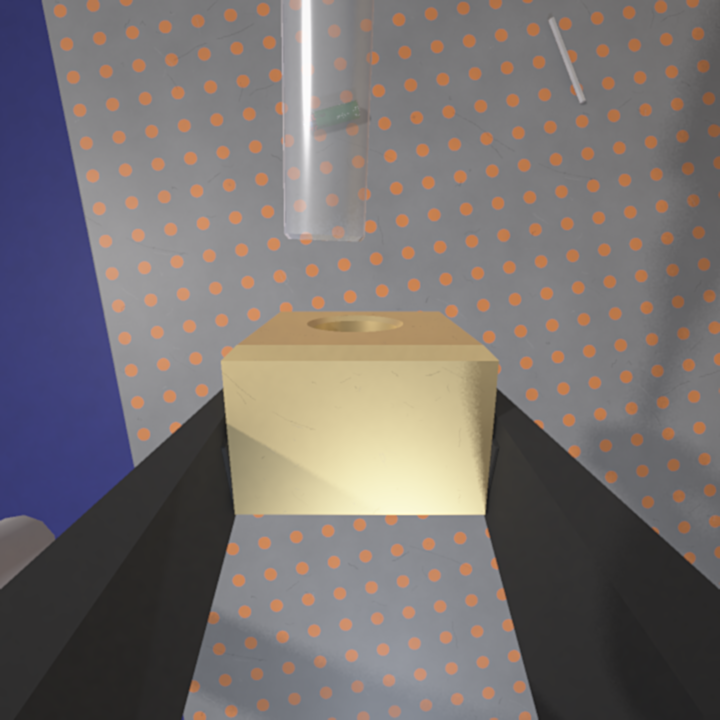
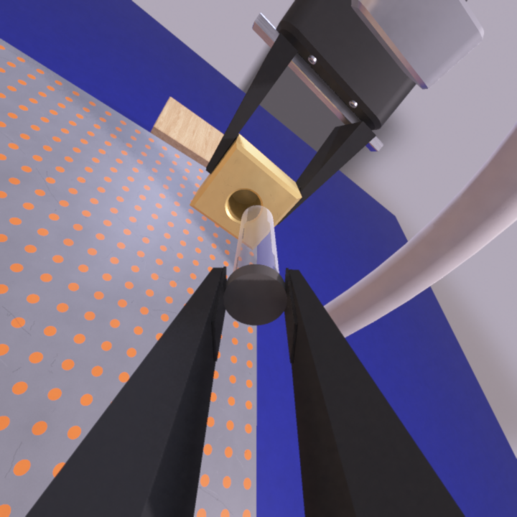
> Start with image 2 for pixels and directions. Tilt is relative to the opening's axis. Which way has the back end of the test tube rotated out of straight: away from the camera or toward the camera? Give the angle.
Toward the camera, 2°
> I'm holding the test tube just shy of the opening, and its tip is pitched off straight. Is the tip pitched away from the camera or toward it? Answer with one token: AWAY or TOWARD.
AWAY
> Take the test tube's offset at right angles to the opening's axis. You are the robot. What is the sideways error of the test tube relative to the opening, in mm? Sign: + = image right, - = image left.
+7.8 mm
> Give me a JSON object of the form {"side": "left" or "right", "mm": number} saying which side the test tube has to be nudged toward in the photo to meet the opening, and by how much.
{"side": "left", "mm": 7.8}
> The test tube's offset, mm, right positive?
7.8 mm
